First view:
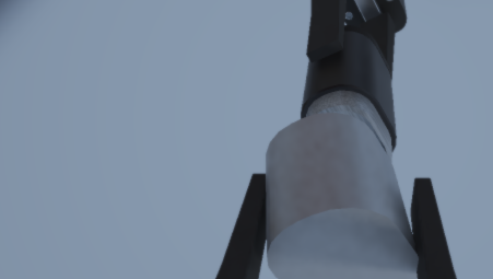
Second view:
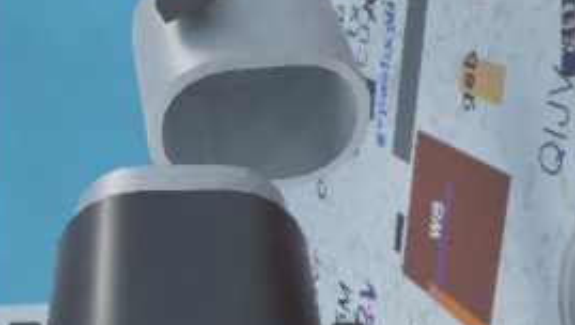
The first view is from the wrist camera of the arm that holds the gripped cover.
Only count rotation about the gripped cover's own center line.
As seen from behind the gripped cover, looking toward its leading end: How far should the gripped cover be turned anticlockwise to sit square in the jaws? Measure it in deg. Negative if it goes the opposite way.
-27
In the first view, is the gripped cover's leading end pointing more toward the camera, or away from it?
away
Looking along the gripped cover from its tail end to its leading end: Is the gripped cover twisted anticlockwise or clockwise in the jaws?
anticlockwise
